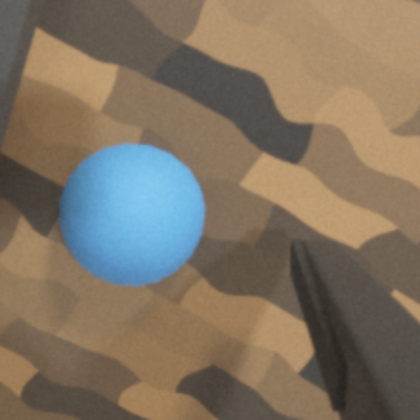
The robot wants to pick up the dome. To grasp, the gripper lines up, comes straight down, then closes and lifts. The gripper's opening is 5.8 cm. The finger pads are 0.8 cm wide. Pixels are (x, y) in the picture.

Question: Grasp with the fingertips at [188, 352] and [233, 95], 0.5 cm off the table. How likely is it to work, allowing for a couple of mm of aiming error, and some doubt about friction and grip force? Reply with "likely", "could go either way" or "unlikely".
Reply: unlikely
